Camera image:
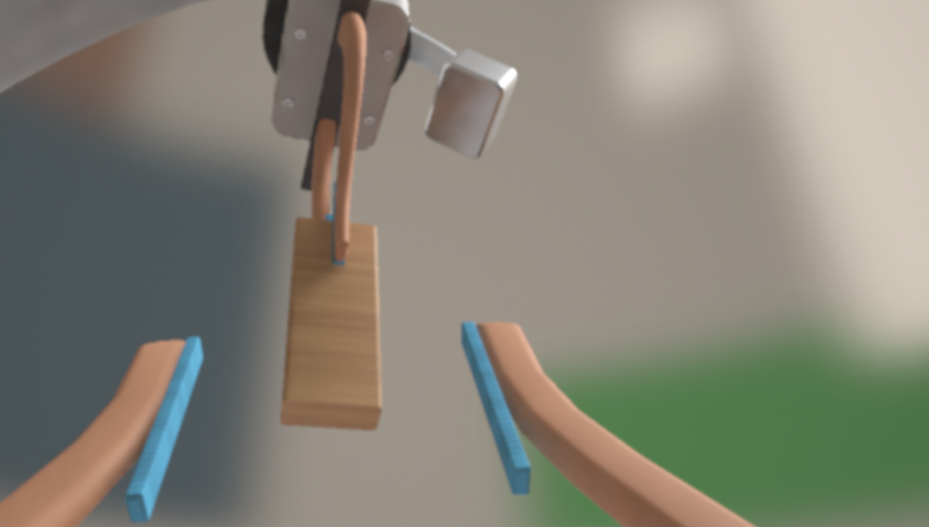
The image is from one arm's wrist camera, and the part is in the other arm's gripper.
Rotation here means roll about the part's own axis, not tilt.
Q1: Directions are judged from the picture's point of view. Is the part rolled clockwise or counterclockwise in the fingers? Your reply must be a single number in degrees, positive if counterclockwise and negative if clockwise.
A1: 5

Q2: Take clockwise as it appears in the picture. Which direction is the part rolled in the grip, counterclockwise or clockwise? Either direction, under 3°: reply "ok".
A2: Counterclockwise

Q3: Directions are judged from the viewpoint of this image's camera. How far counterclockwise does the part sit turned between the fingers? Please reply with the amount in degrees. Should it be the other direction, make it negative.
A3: 5

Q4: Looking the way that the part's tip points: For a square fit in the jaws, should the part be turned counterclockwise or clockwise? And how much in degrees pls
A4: Counterclockwise, 5°
